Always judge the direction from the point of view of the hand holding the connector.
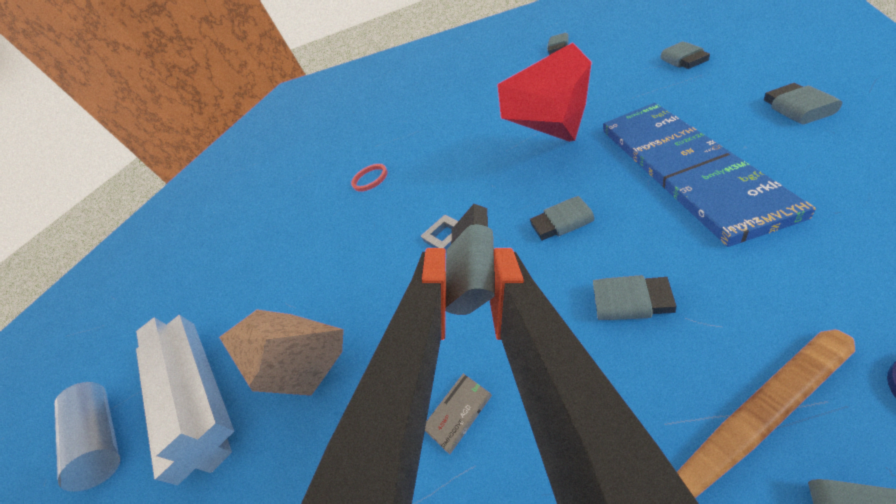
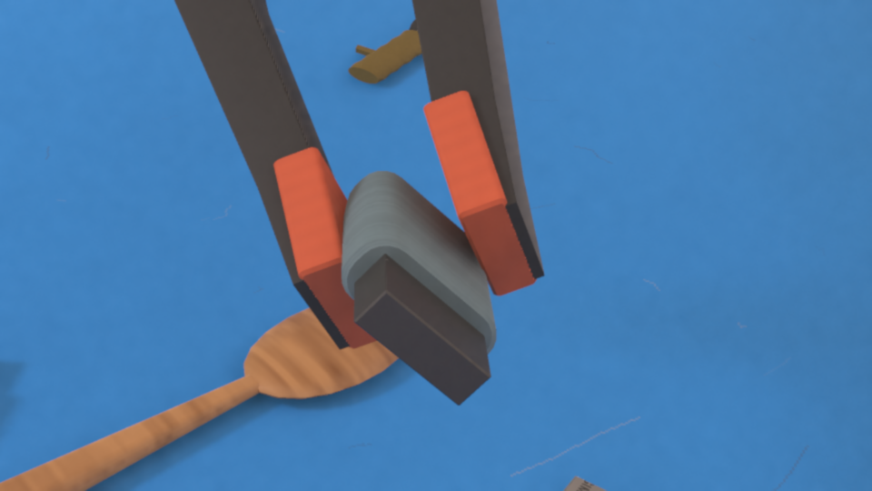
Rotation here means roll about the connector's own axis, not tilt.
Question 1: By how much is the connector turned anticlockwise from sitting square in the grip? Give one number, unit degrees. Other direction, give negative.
-26

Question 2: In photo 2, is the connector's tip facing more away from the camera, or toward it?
toward
